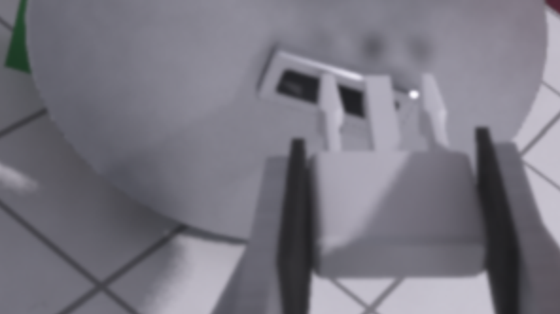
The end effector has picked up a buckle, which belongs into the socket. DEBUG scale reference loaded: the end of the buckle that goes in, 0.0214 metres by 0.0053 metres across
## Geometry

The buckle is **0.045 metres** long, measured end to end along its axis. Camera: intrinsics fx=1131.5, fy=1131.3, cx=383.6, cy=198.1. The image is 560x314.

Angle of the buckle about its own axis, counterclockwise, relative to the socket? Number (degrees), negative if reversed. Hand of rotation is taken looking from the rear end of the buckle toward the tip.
19

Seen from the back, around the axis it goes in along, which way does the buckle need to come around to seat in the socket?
Clockwise

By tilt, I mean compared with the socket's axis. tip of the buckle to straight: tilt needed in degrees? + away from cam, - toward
-4°

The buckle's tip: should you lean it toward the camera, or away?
toward

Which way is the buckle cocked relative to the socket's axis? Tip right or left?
left

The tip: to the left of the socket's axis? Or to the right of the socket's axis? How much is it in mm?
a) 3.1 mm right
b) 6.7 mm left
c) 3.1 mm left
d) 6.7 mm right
d

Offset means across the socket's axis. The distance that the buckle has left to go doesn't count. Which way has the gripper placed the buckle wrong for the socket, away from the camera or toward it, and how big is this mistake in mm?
Toward the camera, 3.7 mm.

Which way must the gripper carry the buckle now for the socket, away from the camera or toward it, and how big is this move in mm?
Away from the camera, 3.7 mm.

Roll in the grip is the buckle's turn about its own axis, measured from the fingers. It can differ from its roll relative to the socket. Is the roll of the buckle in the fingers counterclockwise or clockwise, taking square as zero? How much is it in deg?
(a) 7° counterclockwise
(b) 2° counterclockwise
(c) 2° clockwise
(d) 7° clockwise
d

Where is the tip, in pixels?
[375, 86]

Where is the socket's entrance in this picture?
[337, 97]

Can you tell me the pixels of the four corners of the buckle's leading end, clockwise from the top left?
[320, 73], [432, 74], [429, 99], [319, 99]

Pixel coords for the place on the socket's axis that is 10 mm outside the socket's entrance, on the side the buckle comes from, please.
[338, 134]

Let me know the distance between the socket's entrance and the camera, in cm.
20.1 cm

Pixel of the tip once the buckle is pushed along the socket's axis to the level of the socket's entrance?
[375, 79]
